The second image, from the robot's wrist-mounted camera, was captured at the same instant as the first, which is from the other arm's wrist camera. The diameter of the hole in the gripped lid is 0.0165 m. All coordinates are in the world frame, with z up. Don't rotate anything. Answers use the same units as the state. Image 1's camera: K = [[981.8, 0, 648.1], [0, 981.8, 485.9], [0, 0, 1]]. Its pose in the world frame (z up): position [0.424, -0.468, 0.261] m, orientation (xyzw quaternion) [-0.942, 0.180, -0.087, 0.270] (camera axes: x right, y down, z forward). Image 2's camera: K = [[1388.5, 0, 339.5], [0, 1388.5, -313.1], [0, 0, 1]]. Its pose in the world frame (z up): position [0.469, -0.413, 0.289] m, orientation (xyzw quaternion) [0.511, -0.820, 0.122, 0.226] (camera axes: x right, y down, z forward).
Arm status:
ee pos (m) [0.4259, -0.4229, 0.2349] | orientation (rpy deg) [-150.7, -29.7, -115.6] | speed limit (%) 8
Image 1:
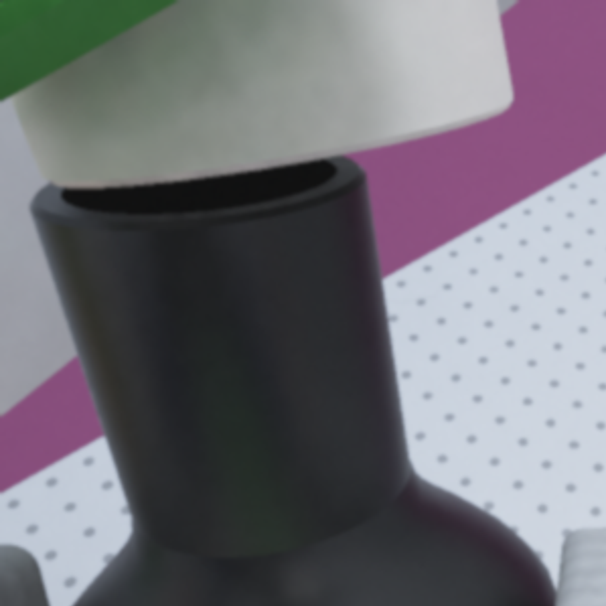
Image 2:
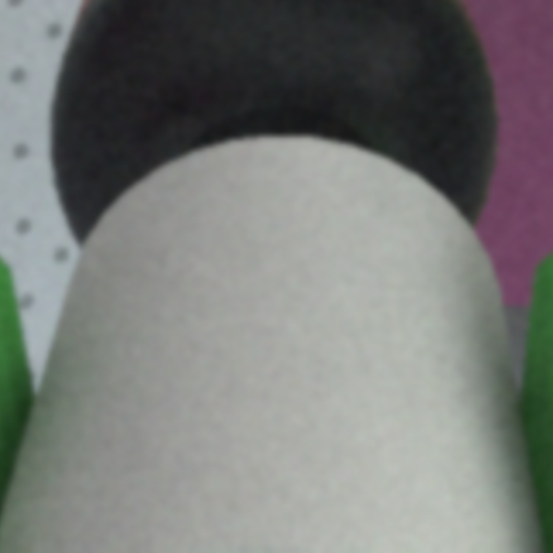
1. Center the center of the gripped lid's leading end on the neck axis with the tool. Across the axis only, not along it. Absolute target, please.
[0.4217, -0.4212, 0.2346]

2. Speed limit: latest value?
8%
